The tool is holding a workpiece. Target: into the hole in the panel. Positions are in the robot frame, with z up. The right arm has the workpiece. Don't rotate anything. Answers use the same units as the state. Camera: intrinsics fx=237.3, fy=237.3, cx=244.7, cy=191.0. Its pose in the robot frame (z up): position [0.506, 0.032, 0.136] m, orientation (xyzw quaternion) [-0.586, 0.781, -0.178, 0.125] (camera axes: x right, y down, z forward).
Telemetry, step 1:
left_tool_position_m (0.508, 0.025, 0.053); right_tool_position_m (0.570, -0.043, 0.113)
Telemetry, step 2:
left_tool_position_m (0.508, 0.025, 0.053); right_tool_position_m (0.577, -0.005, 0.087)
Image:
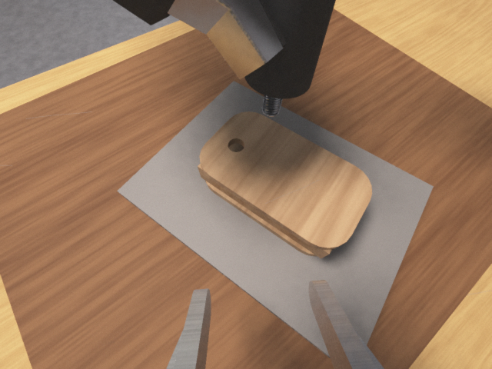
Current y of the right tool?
-0.005

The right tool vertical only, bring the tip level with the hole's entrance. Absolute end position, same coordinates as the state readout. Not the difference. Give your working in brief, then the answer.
Now at (0.577, -0.005, 0.087)
Move by (0.000, 0.000, -0.024)
x: 0.577 + 0.000 = 0.577
y: -0.005 + 0.000 = -0.005
z: 0.087 - 0.024 = 0.063
So: (0.577, -0.005, 0.063)
